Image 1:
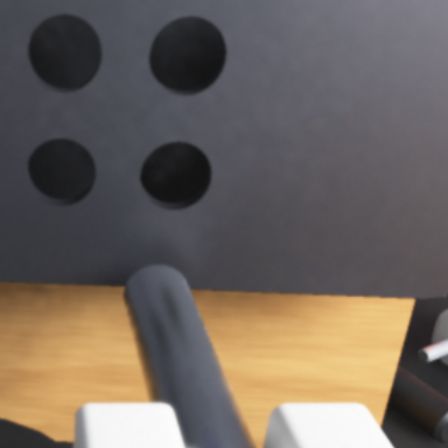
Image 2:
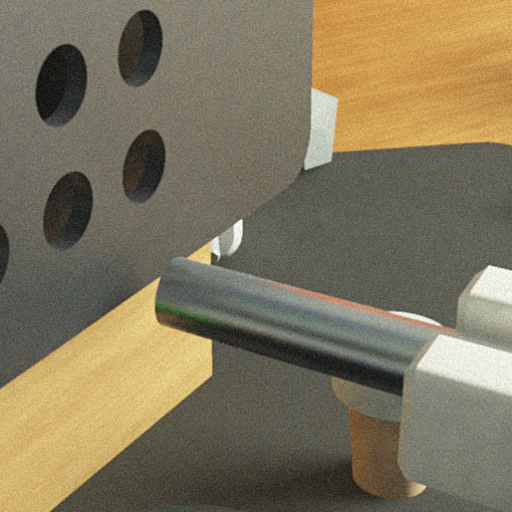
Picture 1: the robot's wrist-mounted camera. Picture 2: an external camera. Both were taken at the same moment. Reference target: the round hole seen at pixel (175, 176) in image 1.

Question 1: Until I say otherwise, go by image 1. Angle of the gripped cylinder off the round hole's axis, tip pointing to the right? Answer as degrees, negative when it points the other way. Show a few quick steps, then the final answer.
Tip at (155, 294)
30 mm back along its center line: (184, 379)
If it were straight, that would be at (168, 374)
The difference has a component of 14.1 px to the right
At about 6.21 px/mm, that's 14.1 / 6.21 = 2.3 mm
Its back end leans asin(2.3 / 30) = 4° that way, so its tip points to the left
Final answer: -4
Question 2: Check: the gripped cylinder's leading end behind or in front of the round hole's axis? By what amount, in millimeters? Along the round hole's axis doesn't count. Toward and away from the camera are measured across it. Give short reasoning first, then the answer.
Image 1: tip at (155, 294), round hole at (175, 176)
Image 2: tip at (171, 291), round hole at (144, 166)
Let g be the gap along the axis, d the offset away from image 1's camera, and s the offset to the right in image 1
s ≈ -8.8 mm
In image 1 it looks 20.7 mm out along the axis: 0.31 g + 0.95 d + 0.09 s = 20.7
In image 2 it looks 10.1 mm out along the axis: 0.85 g + 0.37 d + 0.38 s = 10.1
Solving: g = 7.0 mm, d = 20.4 mm
Final answer: 20.4 mm behind
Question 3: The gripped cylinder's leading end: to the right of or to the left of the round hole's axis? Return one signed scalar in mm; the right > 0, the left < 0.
-8.8
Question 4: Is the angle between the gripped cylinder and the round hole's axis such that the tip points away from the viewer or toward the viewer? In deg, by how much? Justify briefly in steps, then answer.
If it were straight, the gripped cylinder would be seen about 26° from end-on
It's seen about 30° from end-on
Its back end leans 30 - 26 = 4° away from the viewer, so its tip points toward the viewer
Final answer: 4 degrees toward
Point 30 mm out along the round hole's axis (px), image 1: (193, 233)
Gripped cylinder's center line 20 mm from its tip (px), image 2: (273, 320)
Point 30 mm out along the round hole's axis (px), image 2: (293, 203)
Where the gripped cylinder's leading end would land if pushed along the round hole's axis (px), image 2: (140, 281)
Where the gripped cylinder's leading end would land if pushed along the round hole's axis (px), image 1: (153, 279)
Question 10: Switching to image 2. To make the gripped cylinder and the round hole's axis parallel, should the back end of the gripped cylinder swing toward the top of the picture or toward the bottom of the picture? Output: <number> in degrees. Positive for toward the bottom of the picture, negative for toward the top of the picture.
1
